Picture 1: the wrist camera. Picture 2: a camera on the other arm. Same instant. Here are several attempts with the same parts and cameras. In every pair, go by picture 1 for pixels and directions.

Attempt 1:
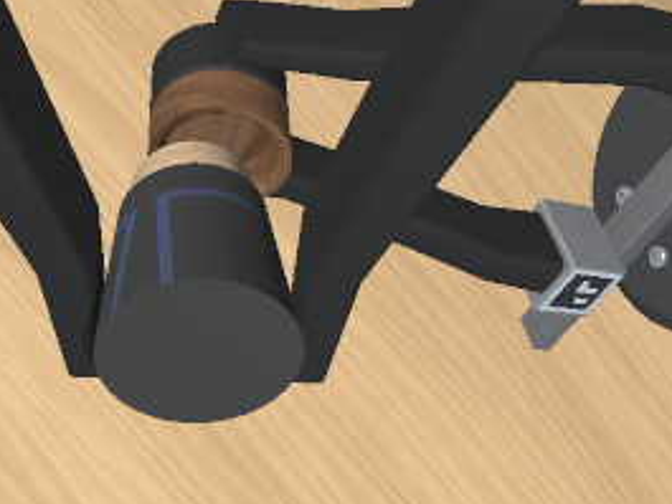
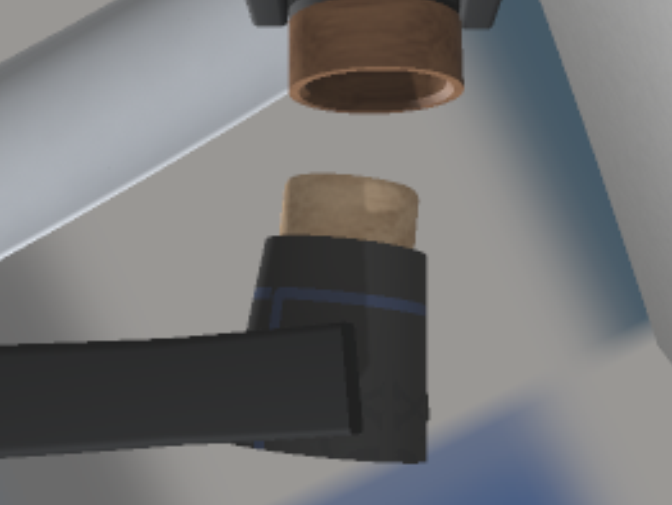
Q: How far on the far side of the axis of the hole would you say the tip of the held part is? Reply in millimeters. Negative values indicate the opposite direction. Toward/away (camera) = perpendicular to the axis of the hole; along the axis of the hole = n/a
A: -5.1
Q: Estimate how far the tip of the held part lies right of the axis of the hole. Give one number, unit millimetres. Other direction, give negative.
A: -4.3
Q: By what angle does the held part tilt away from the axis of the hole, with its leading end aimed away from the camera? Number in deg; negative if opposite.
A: 7

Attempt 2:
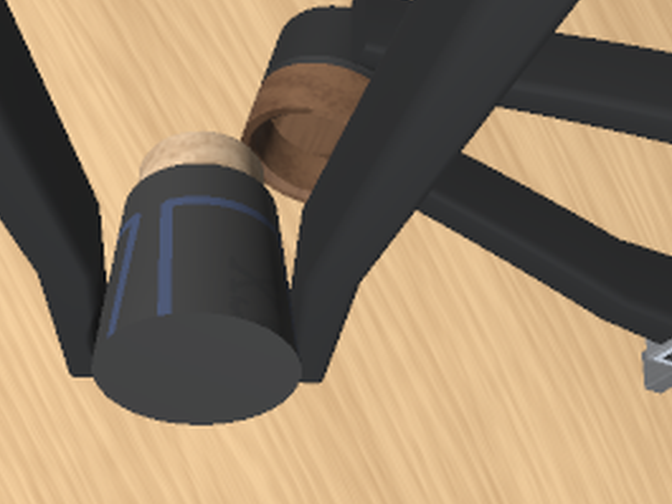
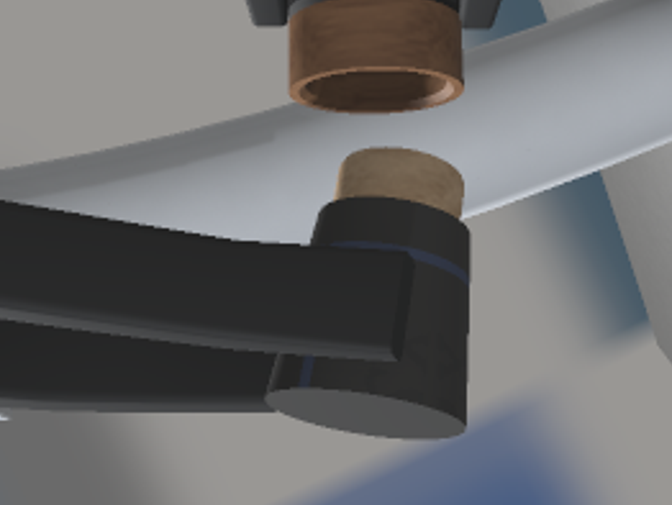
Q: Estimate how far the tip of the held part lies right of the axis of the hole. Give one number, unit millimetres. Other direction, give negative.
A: -15.0
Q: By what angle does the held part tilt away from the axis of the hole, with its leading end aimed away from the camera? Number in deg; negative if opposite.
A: 8

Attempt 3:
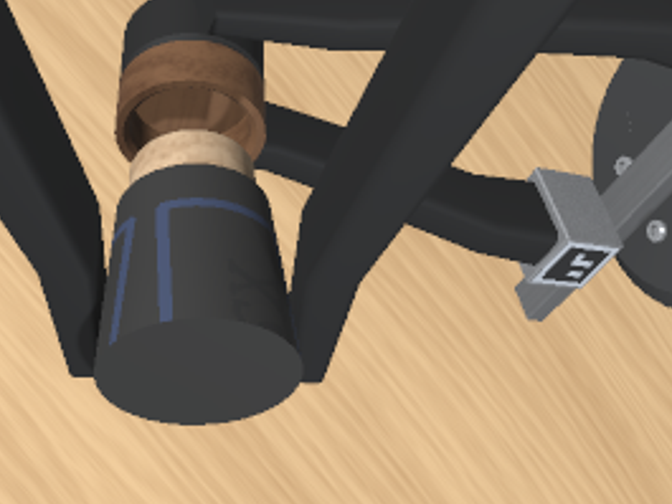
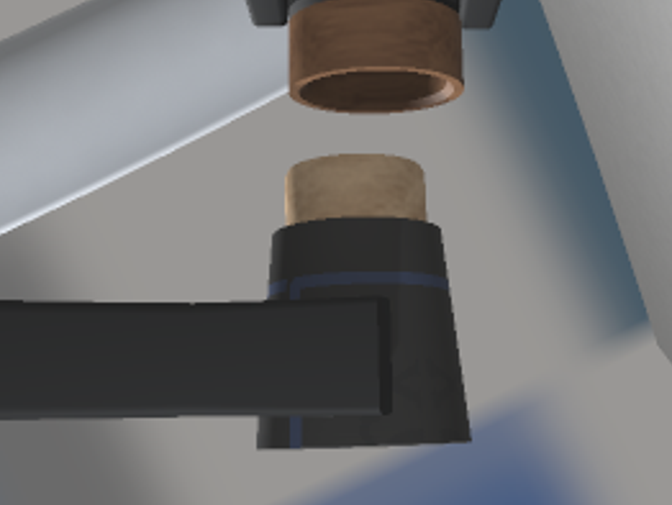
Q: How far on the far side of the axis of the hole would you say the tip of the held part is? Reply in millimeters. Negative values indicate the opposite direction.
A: -3.0
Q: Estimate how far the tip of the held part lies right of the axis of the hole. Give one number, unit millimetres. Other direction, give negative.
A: 0.5
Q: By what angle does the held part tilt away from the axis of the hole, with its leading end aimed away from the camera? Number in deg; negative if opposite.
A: -2
